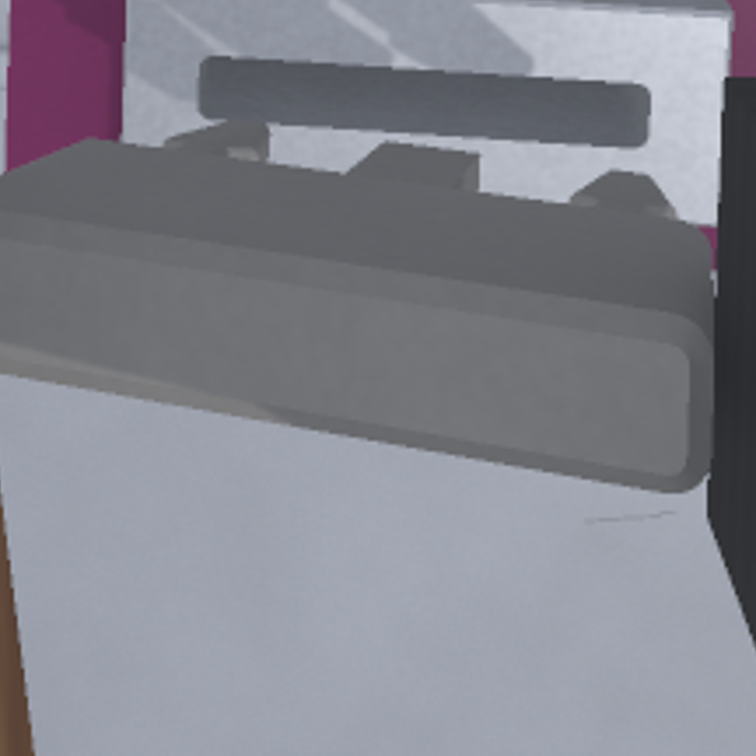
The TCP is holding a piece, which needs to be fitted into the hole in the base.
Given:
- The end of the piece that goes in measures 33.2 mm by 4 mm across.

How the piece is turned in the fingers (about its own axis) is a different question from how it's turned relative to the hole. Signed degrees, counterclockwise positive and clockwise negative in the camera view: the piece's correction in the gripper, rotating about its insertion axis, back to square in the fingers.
2°
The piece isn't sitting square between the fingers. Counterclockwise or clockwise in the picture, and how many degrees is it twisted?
Clockwise, 2°
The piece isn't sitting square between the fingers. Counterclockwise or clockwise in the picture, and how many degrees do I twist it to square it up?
Counterclockwise, 2°
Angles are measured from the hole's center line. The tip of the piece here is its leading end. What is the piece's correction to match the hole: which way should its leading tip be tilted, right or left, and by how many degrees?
Left, 10 degrees
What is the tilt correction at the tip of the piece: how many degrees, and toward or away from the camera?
17° toward the camera
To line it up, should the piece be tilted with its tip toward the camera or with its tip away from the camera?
Tilt it 17° with its tip toward the camera.
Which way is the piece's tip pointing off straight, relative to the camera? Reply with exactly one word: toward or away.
away
